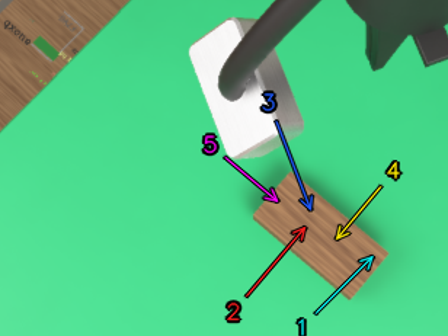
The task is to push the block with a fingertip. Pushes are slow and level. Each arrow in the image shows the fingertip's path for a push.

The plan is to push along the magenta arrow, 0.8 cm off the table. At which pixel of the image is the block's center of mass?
(319, 236)

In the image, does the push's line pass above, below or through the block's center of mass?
Through it

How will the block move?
It slides along with almost no turn.
